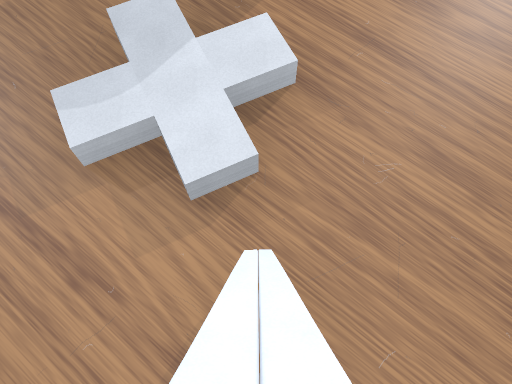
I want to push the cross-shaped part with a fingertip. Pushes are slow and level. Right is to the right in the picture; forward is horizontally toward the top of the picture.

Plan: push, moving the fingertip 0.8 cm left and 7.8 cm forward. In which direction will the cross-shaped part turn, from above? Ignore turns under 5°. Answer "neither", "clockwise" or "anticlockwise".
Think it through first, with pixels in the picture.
The push goes from (258, 261) to (238, 81).
In the picture, it goes mostly up.
The center of mass is at (178, 86).
The push's line passes right of the center of mass.
Pushing up, right of the center of mass, turns it counterclockwise.
Answer: anticlockwise
